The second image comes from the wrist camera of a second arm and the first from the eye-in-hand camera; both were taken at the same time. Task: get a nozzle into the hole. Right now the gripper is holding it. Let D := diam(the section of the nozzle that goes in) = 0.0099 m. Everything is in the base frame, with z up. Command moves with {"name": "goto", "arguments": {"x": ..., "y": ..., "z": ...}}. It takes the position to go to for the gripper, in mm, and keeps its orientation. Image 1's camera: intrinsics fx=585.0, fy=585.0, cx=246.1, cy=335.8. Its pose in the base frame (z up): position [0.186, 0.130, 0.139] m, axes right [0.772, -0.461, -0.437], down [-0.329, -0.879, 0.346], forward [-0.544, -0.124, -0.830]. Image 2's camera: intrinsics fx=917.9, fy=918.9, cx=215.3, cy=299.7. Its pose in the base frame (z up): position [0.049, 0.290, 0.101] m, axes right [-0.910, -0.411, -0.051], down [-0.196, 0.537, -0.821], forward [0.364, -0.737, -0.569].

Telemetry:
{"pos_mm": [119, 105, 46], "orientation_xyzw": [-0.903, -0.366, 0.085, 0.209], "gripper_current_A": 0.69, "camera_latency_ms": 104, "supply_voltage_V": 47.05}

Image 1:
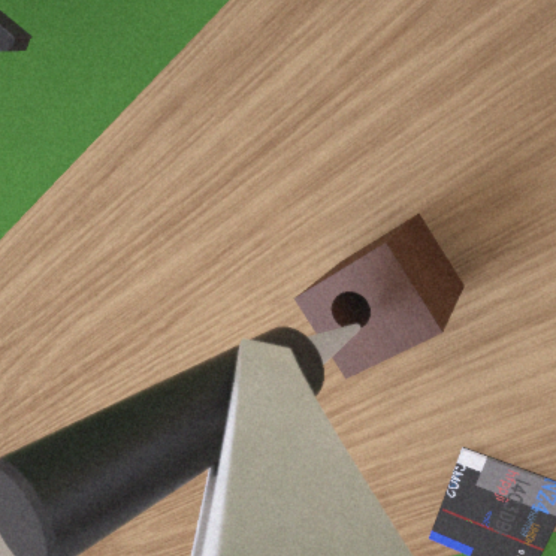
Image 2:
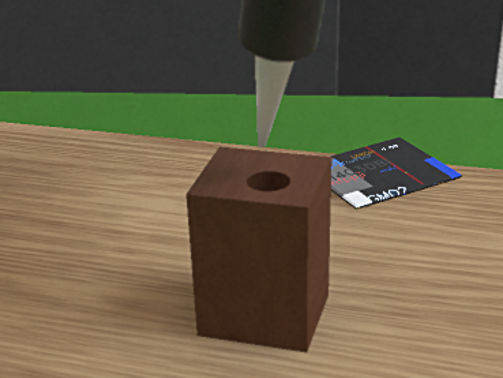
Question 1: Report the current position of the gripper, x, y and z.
[119, 105, 46]

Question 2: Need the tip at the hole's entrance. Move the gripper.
{"name": "goto", "arguments": {"x": 116, "y": 108, "z": 38}}

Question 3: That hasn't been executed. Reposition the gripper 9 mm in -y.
{"name": "goto", "arguments": {"x": 119, "y": 96, "z": 46}}
